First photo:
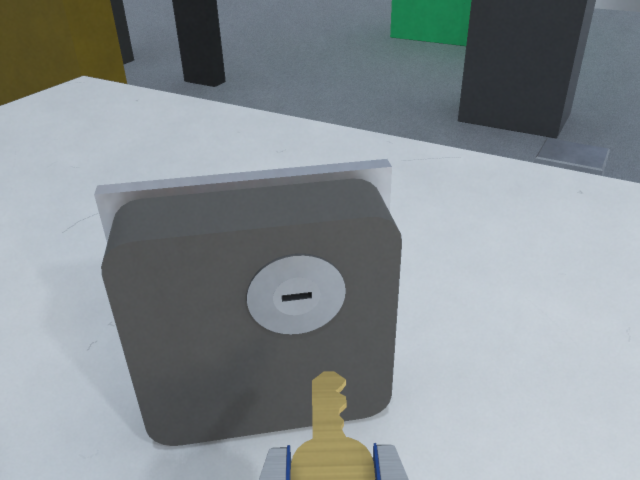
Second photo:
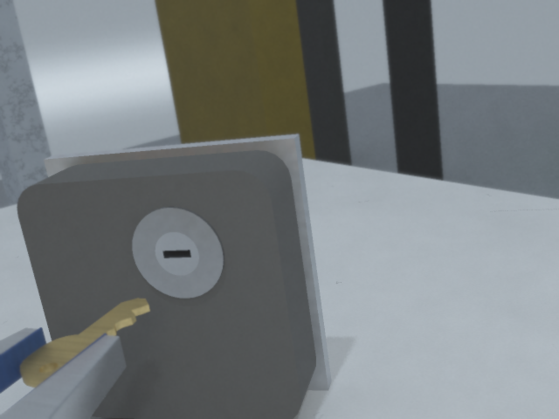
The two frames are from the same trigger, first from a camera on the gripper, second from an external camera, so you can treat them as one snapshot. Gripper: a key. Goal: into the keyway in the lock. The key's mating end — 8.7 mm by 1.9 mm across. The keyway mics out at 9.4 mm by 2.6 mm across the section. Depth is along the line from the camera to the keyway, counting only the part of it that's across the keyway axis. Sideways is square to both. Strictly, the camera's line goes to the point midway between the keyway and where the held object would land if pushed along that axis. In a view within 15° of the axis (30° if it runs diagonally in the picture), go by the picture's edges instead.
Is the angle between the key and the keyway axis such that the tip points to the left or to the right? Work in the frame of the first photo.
right
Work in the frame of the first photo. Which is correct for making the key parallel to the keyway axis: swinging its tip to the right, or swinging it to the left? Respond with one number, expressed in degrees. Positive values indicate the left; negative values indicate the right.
8
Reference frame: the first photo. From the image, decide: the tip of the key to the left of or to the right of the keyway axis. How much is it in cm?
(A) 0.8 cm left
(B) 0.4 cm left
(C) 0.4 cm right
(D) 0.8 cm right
C
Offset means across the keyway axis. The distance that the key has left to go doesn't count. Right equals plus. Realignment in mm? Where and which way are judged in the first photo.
-4 mm
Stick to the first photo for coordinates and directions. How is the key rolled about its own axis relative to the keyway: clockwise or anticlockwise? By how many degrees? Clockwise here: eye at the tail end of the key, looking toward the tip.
0 degrees
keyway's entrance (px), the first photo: [296, 296]
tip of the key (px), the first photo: [328, 373]
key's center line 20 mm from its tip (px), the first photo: [331, 437]
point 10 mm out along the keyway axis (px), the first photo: [301, 317]
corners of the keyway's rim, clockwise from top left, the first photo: [281, 295], [311, 291], [311, 298], [281, 301]
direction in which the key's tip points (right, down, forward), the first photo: [-0.01, -0.55, 0.84]
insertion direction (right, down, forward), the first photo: [-0.16, -0.54, 0.83]
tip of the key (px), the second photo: [142, 301]
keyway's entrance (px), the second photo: [177, 254]
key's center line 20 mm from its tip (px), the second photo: [94, 338]
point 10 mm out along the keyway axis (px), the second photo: [163, 266]
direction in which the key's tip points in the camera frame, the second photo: [0.39, -0.32, 0.86]
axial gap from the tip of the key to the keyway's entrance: 3.3 cm
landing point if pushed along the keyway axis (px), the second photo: [189, 253]
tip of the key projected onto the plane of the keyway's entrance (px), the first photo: [310, 295]
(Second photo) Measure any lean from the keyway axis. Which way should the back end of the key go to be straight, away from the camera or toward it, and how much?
Toward the camera, 7 degrees.
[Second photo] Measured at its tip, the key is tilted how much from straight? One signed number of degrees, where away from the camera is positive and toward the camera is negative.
-7°
